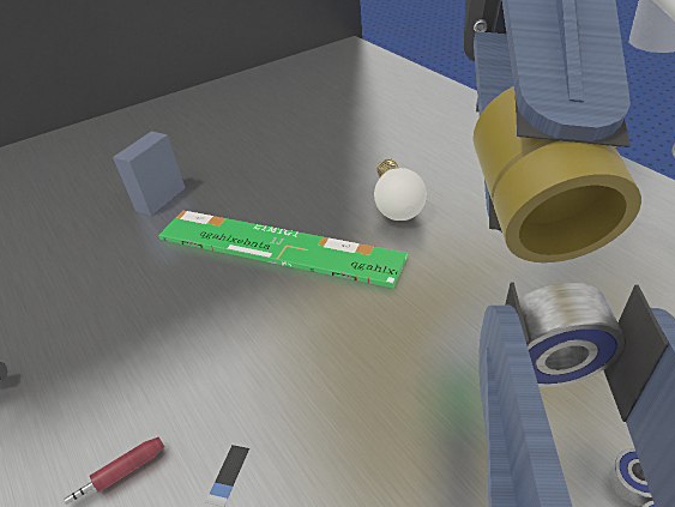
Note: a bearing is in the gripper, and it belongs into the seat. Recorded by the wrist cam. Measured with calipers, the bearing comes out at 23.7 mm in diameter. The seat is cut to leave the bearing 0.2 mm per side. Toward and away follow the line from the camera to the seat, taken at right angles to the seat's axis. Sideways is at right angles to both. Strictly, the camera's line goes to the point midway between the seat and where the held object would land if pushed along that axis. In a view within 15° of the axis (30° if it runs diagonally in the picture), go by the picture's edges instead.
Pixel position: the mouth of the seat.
(571, 222)

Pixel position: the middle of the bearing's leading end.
(551, 318)

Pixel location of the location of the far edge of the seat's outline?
(580, 249)

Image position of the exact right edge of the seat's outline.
(626, 202)

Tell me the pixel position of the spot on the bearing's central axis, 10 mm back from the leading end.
(566, 357)

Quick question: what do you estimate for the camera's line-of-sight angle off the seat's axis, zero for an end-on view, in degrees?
56 degrees

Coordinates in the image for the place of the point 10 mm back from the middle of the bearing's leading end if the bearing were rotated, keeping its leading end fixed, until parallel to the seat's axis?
(565, 360)

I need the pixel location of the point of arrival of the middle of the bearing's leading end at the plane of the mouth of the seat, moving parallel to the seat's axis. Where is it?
(525, 247)

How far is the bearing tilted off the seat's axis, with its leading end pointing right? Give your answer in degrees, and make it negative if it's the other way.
-2

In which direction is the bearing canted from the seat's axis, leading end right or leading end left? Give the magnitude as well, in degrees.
left, 2 degrees

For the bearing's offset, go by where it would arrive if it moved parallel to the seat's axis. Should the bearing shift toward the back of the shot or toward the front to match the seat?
Toward the front

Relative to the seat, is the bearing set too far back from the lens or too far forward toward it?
Too far back from the lens, 3.0 mm.

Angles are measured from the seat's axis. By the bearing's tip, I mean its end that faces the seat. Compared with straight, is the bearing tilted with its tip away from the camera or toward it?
It's tilted with its tip away from the camera.
